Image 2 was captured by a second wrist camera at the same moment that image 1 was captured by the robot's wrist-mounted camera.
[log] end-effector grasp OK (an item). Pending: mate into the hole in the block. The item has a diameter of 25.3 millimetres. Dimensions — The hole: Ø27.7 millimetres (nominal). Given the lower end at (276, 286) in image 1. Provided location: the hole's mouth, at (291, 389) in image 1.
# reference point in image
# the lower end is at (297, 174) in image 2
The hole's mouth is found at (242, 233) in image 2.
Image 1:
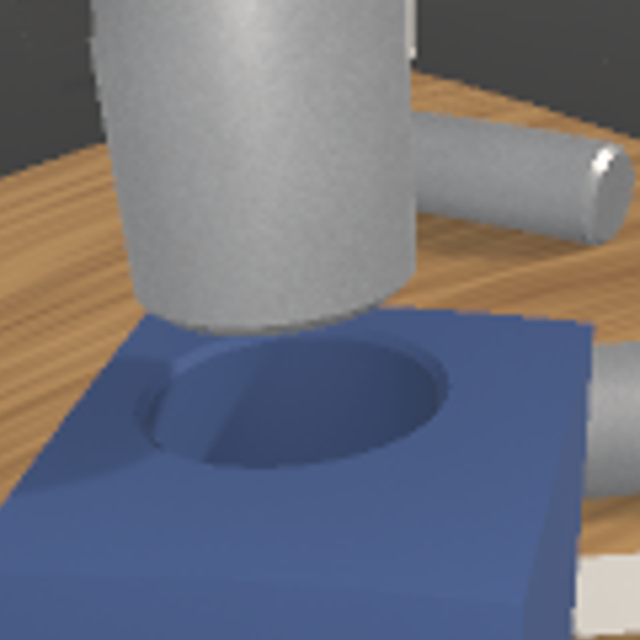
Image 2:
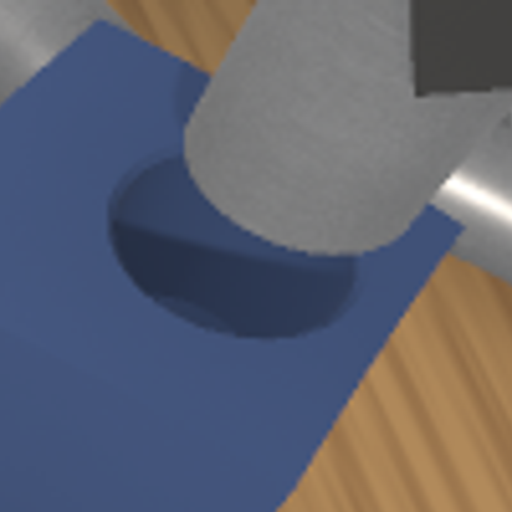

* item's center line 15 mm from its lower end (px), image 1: (261, 142)
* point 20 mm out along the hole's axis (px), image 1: (271, 204)
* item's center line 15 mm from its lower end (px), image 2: (365, 78)
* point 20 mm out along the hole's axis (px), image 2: (321, 113)
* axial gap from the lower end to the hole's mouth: 10.8 mm
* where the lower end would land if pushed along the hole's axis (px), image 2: (256, 236)
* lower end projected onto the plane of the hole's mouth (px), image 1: (287, 382)
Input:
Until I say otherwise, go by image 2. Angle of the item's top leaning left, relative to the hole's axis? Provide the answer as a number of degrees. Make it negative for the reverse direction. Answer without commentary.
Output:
0.0
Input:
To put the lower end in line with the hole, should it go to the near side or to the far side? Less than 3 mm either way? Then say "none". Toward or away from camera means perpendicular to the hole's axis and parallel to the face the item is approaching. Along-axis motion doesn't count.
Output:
none
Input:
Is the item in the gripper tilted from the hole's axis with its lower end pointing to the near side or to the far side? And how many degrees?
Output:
0.0 degrees
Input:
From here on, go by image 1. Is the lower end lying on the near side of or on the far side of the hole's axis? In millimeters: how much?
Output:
1.6 mm to the far side
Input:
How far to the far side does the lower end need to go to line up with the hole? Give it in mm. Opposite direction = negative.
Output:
-1.6
